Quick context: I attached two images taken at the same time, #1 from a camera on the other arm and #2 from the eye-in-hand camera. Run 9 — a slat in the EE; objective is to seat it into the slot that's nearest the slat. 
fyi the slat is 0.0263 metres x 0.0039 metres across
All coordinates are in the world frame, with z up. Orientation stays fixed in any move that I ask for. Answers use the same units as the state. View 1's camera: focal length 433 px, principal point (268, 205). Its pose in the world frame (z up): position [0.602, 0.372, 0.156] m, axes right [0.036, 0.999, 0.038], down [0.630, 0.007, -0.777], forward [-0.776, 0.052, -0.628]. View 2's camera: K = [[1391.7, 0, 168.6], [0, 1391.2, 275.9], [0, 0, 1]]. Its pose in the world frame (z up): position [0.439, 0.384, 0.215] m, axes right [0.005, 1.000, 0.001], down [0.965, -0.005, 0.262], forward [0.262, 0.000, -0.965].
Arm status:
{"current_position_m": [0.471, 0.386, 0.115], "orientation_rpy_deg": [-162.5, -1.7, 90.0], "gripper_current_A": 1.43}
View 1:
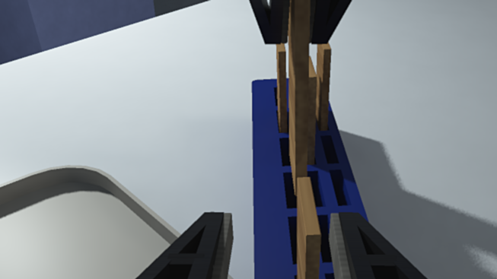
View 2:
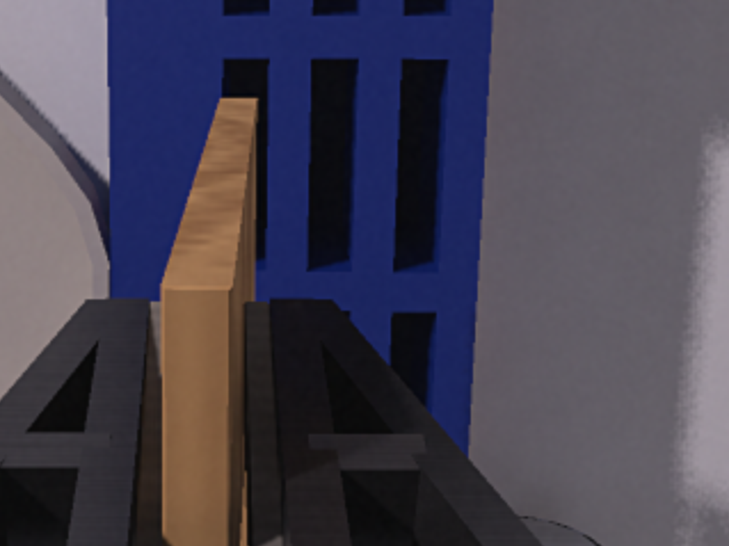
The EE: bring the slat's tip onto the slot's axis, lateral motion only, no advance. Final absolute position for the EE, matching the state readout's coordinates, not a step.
[0.471, 0.386, 0.115]
